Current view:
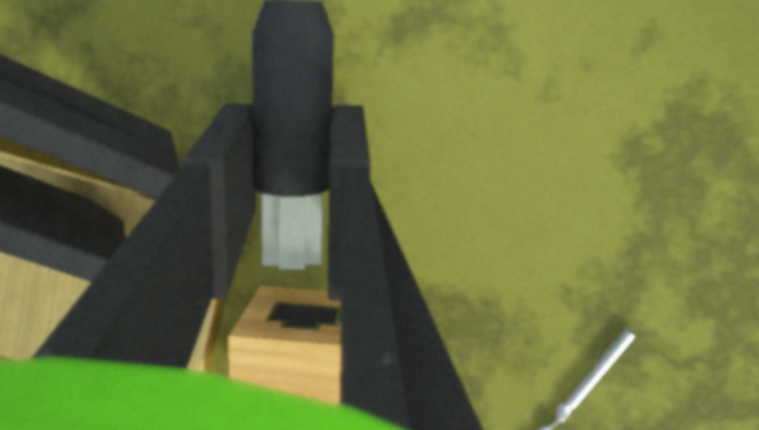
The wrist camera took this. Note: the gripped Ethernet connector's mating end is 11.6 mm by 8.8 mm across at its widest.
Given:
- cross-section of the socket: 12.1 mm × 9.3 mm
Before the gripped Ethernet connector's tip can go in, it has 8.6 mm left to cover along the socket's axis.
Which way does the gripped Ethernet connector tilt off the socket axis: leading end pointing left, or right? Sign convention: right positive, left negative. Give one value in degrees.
0
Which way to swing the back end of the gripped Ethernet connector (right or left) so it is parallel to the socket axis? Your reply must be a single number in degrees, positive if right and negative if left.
0
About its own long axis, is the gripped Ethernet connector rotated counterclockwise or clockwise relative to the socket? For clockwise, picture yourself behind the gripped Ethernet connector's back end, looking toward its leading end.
counterclockwise
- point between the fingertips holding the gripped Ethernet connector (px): x=293, y=159
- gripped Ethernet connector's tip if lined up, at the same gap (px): x=306, y=272
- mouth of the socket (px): x=306, y=314
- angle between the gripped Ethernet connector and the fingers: 92°
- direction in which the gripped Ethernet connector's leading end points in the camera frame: [-0.02, 0.97, 0.23]
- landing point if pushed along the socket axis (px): x=291, y=299
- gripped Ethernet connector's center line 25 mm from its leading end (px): x=292, y=139
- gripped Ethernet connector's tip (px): x=291, y=259
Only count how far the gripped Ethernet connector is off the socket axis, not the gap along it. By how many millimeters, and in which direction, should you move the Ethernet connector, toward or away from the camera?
7 mm toward the camera
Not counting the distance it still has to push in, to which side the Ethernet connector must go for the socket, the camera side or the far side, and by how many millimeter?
To the camera side, 7 mm.
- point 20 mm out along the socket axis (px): x=307, y=216
